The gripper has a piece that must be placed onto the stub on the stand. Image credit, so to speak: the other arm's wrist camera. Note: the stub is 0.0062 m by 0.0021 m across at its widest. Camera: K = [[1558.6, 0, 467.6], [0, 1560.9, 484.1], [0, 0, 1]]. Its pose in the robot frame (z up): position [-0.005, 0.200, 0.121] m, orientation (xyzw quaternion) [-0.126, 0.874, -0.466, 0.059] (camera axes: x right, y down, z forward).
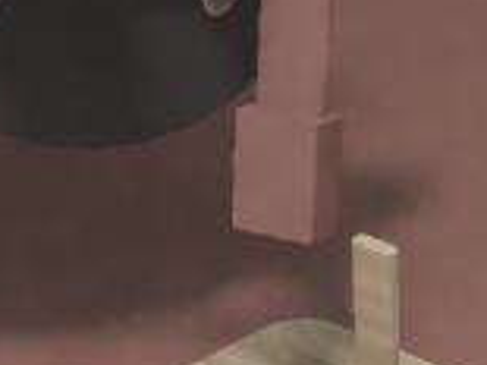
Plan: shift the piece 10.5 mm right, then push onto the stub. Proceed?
Not yet. Swing the piece's top 6 deg left and 9 deg toward the camera, pivoting on its bottom. Twist it 15 deg clockwise, as seen from its top. Then make that move, and push it straight on.
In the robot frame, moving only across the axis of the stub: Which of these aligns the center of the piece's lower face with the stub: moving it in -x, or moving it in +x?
-x
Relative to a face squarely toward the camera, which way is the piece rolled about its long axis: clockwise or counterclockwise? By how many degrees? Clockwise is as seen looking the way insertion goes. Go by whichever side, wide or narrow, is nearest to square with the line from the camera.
Clockwise, 29 deg
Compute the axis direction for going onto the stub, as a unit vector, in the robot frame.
[0.00, 0.00, -1.00]
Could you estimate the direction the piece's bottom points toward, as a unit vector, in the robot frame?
[0.03, 0.19, -0.98]
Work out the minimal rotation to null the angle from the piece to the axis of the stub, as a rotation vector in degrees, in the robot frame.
[-11, 2, 0]
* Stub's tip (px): [374, 241]
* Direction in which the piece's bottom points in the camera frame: [-0.10, 0.91, 0.41]
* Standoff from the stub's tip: 1.4 mm
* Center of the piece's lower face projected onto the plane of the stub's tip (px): [284, 243]
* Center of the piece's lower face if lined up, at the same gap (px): [374, 229]
